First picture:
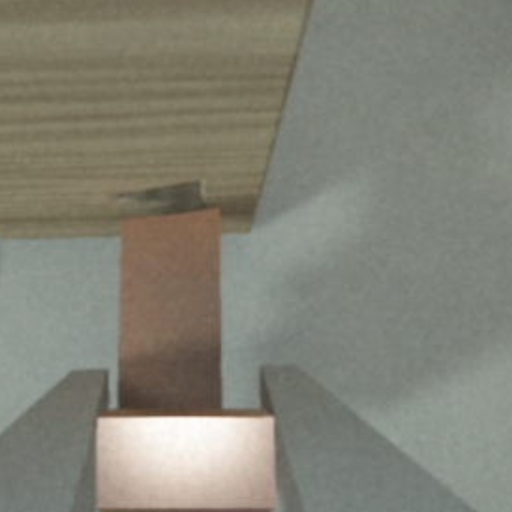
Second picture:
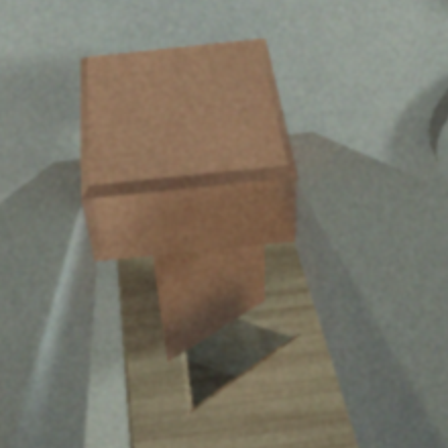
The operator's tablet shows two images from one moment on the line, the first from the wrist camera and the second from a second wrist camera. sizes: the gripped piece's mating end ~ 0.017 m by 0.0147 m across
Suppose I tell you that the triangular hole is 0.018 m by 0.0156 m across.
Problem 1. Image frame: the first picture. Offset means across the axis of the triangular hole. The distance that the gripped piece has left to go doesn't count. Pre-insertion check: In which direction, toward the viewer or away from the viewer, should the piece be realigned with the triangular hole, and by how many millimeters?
Toward the viewer, 4.9 mm
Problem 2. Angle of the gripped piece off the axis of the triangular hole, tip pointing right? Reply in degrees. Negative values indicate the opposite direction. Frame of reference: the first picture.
1
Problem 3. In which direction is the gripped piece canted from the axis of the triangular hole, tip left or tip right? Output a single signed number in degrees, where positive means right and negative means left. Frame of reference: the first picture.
1
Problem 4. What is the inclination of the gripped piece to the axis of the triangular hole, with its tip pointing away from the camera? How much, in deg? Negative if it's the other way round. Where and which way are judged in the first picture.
0
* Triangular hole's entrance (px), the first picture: [166, 197]
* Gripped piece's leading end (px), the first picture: [185, 218]
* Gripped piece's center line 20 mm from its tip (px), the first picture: [185, 352]
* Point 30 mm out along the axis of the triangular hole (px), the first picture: [169, 409]
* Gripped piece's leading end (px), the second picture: [197, 308]
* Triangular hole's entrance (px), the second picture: [220, 344]
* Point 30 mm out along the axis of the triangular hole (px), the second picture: [208, 210]
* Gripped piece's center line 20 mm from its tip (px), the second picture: [189, 222]
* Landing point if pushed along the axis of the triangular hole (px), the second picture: [198, 316]
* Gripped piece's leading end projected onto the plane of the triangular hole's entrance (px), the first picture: [185, 204]
